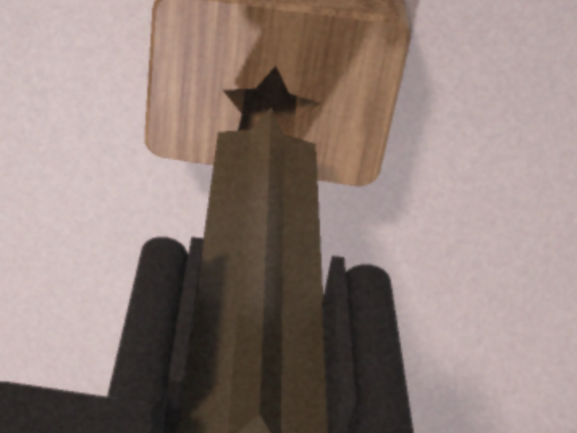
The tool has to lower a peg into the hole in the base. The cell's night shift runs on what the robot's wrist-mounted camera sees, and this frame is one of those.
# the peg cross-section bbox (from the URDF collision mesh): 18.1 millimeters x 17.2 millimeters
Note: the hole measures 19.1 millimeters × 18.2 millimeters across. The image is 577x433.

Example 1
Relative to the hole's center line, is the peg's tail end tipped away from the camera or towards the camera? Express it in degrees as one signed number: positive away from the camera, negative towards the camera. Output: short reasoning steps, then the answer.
If it were straight, the peg would be seen about 34° from end-on
It's seen about 33° from end-on
Its tail end leans 34 - 33 = 1° towards the camera, so its tip points away from the camera
Answer: -1

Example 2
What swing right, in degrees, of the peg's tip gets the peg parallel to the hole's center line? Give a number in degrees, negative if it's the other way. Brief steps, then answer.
Tip at (264, 151)
50 mm back along its center line: (255, 350)
If it were straight, that would be at (241, 353)
The difference has a component of 13.2 px right
At about 7.4 px/mm, that's 13.2 / 7.4 = 1.8 mm
Its tail end leans asin(1.8 / 50) = 2° that way, so its tip points left
Answer: 2
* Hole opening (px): (269, 110)
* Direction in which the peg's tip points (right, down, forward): [0.13, -0.47, 0.87]

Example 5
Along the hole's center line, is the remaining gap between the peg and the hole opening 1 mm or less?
No
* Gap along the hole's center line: 9.5 mm
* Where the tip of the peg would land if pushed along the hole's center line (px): (267, 124)
